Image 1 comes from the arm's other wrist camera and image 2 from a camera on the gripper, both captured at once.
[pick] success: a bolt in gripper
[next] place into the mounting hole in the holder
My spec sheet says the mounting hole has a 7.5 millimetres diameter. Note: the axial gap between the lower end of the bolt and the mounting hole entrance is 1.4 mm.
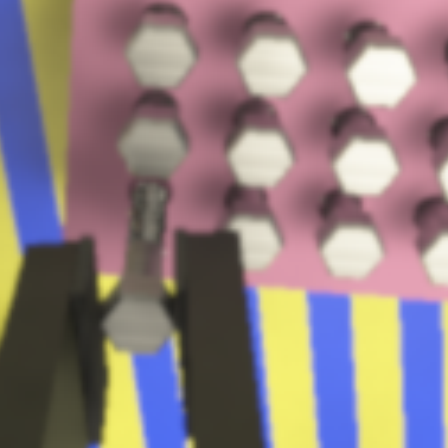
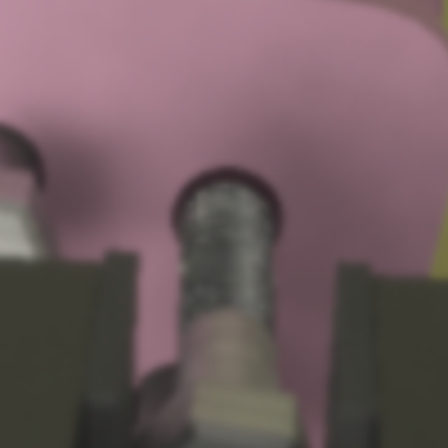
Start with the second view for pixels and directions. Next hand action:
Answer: It's lined up and straight, so slide it straight in.
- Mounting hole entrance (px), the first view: (150, 192)
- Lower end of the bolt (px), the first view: (150, 197)
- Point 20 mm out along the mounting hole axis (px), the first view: (144, 254)
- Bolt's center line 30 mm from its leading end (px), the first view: (140, 297)
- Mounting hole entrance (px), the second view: (227, 218)
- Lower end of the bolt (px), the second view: (227, 223)
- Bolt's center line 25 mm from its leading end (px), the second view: (226, 403)
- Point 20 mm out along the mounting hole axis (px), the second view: (225, 356)
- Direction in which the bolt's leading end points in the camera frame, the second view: [-0.06, -0.33, 0.94]
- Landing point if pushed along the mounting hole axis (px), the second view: (227, 215)
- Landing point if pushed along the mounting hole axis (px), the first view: (150, 193)
